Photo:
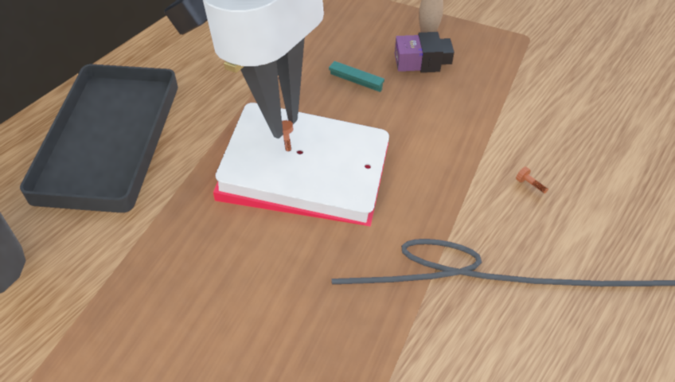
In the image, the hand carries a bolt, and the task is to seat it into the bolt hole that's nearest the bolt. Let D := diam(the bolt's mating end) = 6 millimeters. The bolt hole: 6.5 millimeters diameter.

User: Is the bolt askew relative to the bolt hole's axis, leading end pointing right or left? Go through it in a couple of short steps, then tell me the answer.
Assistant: Leading end at [288, 149]
20 mm back along its center line: [285, 132]
If it were straight, that would be at [289, 134]
The difference has a component of 3.5 px left
At about 1.16 px/mm, that's 3.5 / 1.16 = 3.0 mm
Its tail end leans asin(3.0 / 20) = 9° that way, so its leading end points right
So: right

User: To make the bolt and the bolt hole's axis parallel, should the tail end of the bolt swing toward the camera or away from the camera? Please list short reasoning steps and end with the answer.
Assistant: Leading end at [288, 149]
20 mm back along its center line: [285, 132]
If it were straight, that would be at [289, 134]
The difference has a component of 1.7 px away from the camera
At about 0.84 px/mm, that's 1.7 / 0.84 = 2.0 mm
Its tail end leans asin(2.0 / 20) = 6° that way, so its leading end points toward the camera
So: toward

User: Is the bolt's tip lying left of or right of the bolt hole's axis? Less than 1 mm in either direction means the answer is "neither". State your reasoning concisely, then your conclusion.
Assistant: Leading end at [288, 149], bolt hole at [299, 151]
Gap along the axis ≈ 2.3 mm
Pushed straight in, it lands at [288, 151]
Its miss has a component of 11.4 px left
Scale that way ≈ 1.13 px/mm
Offset = 11.4 / 1.13 = 10.1 mm
So: left
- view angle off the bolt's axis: 49°
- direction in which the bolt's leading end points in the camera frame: [0.07, 0.69, 0.72]
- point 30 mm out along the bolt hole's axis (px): [301, 128]
